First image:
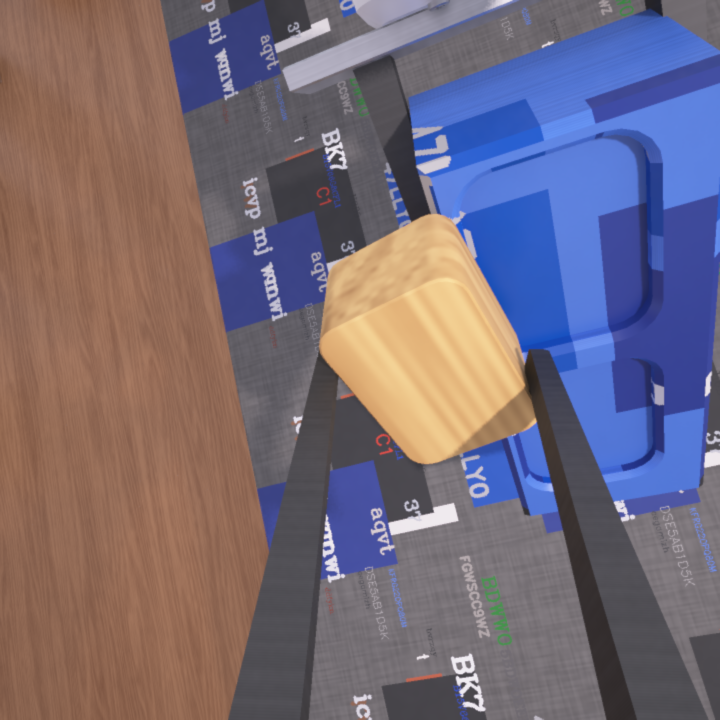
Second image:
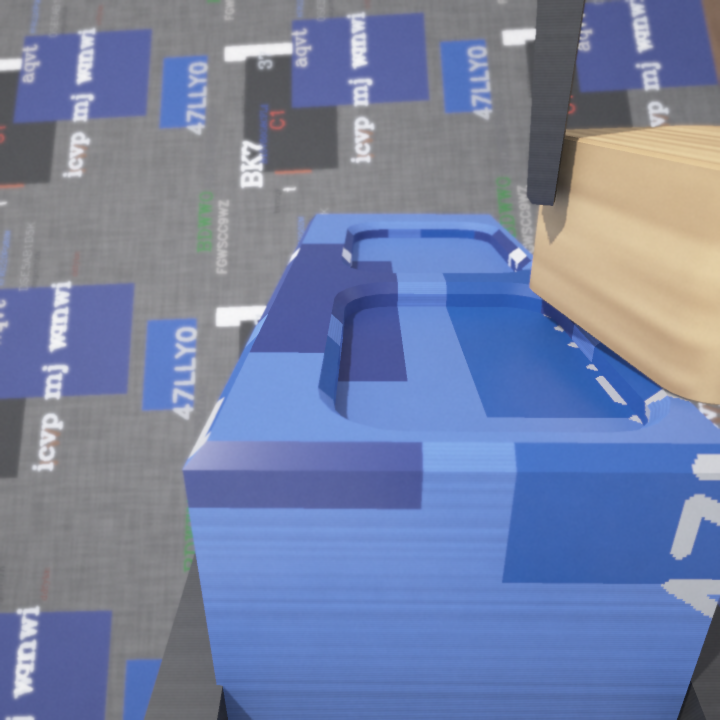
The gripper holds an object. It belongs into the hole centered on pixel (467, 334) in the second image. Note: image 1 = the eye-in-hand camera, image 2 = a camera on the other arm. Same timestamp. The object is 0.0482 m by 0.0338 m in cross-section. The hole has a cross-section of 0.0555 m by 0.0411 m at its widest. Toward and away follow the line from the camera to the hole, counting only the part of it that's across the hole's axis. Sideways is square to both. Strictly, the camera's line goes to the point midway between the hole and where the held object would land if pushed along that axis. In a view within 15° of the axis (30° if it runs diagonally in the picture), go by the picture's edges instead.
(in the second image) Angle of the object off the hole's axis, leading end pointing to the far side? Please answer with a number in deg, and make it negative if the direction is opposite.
3

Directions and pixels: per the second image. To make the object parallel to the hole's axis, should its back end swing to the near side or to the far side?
Far side
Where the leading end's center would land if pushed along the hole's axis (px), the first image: [426, 308]
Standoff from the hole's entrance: 1.4 mm
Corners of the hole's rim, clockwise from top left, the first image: [451, 189], [652, 125], [655, 327], [499, 364]
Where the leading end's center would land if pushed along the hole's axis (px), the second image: [678, 331]

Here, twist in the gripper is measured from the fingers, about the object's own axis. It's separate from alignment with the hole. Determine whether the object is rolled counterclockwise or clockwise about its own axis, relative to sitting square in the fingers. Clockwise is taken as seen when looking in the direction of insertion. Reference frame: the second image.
Counterclockwise

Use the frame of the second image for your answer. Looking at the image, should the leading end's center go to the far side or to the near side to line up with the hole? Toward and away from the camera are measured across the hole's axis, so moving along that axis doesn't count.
Near side

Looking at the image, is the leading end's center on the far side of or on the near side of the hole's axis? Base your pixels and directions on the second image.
Far side
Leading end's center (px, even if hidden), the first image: [426, 311]
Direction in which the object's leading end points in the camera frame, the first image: [0.02, -0.65, 0.76]

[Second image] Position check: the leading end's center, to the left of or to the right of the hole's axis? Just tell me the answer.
Right

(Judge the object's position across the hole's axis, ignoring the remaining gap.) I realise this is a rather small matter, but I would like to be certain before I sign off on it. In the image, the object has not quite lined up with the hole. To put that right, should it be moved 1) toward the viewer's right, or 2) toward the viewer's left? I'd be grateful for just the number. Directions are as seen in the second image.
2
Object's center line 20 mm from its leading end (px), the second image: [713, 196]
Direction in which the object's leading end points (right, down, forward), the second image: [0.01, 0.89, 0.46]

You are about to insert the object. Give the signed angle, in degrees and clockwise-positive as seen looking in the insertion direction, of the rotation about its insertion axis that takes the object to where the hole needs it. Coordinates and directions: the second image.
+12°
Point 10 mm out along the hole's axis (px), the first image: [573, 289]
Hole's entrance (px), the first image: [563, 264]
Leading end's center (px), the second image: [680, 323]
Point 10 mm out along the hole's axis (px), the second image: [472, 274]
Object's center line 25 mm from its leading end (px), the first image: [433, 377]

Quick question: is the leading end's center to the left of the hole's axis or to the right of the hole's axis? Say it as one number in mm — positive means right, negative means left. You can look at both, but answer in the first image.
-34.6

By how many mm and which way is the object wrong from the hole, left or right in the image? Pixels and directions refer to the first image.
34.6 mm left
